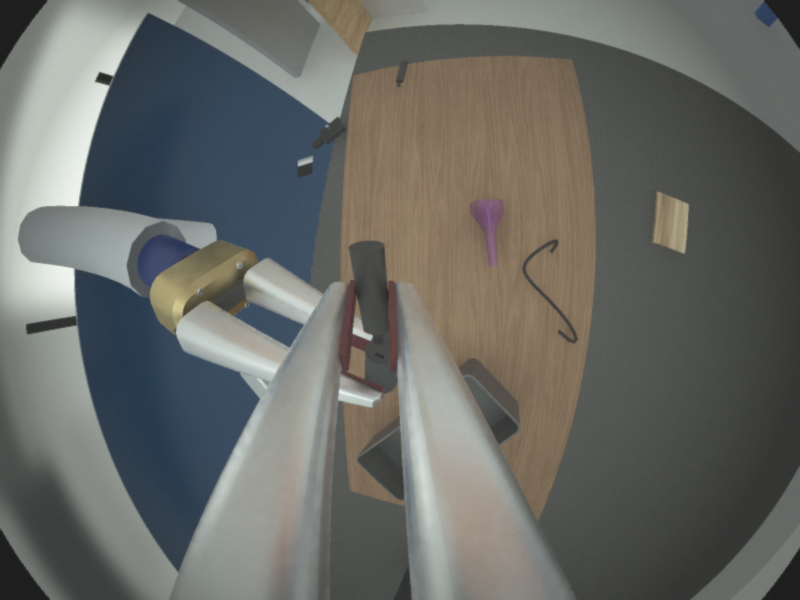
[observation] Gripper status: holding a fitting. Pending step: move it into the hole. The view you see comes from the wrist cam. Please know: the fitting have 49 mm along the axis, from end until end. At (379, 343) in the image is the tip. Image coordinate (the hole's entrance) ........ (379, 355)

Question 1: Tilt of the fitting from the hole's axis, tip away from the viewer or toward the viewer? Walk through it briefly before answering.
Tip at (379, 343)
30 mm back along its center line: (371, 291)
If it were straight, that would be at (383, 283)
The difference has a component of 7.1 px toward the viewer
At about 1.59 px/mm, that's 7.1 / 1.59 = 4.5 mm
Its tail end leans asin(4.5 / 30) = 9° that way, so its tip points away from the viewer
Answer: Away
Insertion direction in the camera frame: [-0.11, 0.81, 0.58]
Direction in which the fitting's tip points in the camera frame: [0.01, 0.71, 0.70]
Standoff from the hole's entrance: 8.4 mm
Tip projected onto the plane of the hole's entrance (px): (378, 357)
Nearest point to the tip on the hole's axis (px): (380, 341)
